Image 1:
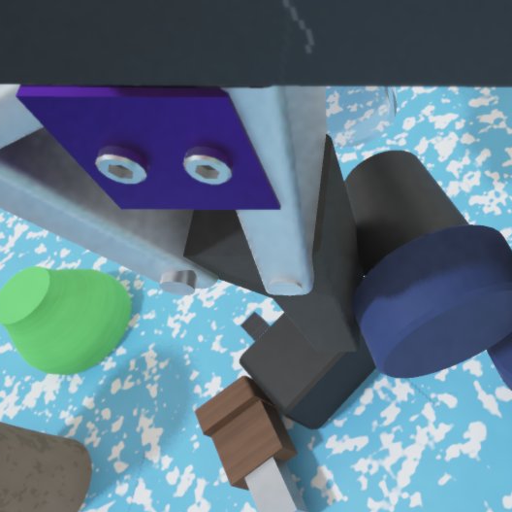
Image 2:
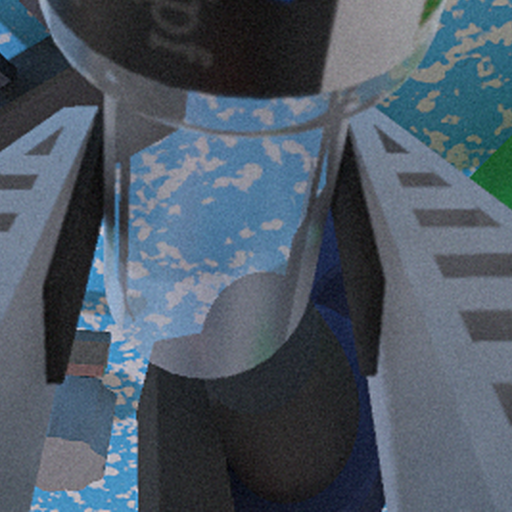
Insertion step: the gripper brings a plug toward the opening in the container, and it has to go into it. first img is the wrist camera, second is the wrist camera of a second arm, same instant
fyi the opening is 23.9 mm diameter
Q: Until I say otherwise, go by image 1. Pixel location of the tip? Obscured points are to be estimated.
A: (382, 181)
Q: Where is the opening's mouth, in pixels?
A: (338, 107)
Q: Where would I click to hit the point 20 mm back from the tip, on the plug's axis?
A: (419, 254)
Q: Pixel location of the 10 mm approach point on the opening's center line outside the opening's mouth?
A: (339, 141)
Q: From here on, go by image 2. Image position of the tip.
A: (259, 337)
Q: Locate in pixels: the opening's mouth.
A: (210, 257)
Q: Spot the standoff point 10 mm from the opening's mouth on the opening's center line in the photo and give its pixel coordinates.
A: (205, 301)
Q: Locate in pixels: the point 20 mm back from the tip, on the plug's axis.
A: (283, 393)
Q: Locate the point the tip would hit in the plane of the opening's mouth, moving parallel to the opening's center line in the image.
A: (275, 244)
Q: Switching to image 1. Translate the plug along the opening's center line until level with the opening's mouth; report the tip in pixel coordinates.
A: (376, 104)
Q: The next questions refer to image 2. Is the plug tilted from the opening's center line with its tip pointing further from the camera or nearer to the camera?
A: Nearer
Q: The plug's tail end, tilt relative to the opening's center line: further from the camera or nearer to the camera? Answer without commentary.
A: Further
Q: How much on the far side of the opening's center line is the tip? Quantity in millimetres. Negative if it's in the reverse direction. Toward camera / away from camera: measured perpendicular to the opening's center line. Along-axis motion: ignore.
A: +3.2
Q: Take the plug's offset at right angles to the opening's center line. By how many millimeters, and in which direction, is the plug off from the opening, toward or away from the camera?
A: 3.2 mm away from the camera
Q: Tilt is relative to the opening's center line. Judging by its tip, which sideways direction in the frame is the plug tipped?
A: Left
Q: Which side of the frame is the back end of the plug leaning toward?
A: Right
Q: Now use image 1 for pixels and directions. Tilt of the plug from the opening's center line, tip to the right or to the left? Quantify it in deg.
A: 18° left
